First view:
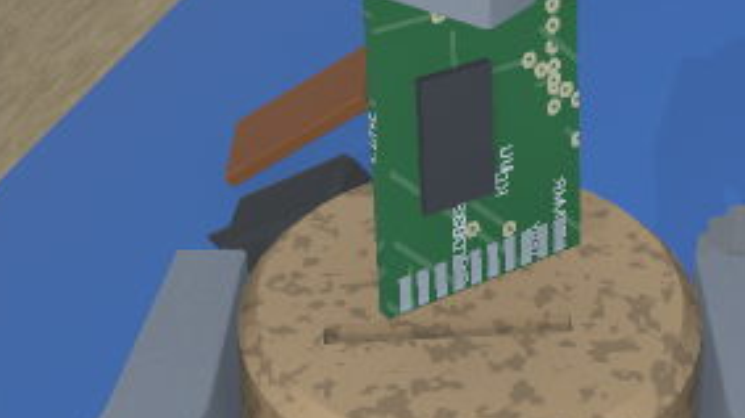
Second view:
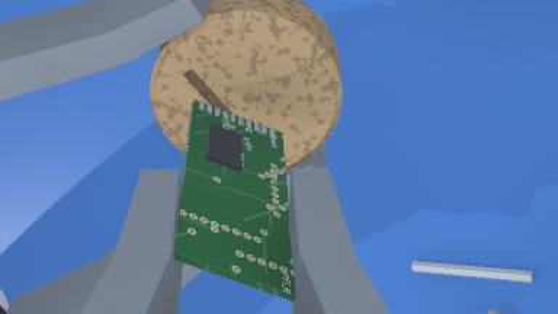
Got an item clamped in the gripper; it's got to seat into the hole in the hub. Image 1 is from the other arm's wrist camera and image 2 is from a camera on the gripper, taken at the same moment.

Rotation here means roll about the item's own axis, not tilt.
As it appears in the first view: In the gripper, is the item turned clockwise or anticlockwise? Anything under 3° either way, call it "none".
Clockwise
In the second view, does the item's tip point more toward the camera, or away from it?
Away
